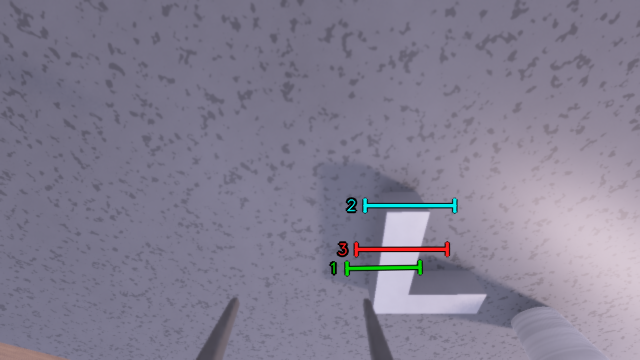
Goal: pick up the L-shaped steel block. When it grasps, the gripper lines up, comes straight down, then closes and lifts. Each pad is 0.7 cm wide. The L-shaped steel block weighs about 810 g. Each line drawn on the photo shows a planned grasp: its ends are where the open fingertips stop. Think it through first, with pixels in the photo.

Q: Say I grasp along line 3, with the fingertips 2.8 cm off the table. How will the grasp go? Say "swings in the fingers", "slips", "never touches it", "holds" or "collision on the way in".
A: Open fingertips: (356, 249) and (447, 249)
Way in: clear.
Between the pads: nothing. They close 0.5 cm short of it.
Answer: never touches it
